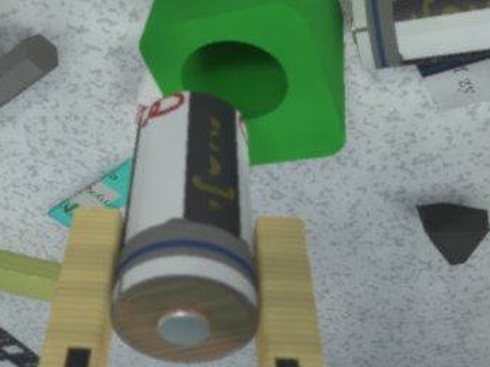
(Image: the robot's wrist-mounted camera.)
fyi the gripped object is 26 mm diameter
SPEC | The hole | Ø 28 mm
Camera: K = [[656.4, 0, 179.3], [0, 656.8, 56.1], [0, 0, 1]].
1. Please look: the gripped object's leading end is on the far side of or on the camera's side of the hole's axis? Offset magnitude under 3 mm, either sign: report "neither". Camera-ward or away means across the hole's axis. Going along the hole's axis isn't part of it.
neither
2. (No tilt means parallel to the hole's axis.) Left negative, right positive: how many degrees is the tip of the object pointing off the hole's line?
-7°
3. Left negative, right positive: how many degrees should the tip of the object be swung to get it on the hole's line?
7°
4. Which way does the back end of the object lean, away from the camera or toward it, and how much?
Toward the camera, 8 degrees.
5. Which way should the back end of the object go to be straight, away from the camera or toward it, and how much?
Away from the camera, 8 degrees.
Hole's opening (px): (233, 82)
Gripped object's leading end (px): (191, 134)
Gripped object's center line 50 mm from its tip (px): (184, 323)
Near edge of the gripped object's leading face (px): (198, 90)
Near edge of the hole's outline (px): (242, 41)
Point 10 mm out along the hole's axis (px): (229, 109)
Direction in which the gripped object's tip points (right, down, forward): [0.04, -0.56, 0.83]
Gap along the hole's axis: 21 mm
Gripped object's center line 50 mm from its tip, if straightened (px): (147, 337)
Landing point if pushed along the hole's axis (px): (204, 75)
